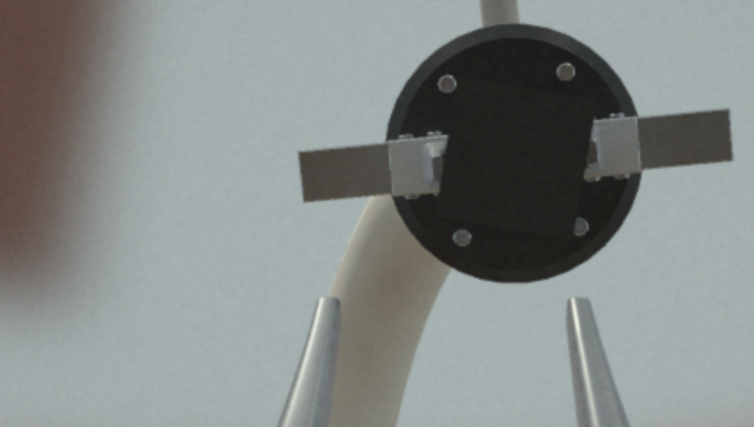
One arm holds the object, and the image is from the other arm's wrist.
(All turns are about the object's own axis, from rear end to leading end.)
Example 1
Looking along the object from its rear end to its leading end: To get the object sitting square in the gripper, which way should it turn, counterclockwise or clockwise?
Clockwise
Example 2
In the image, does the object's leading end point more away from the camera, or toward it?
Toward
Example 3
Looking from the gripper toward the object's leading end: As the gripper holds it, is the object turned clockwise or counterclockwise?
Counterclockwise
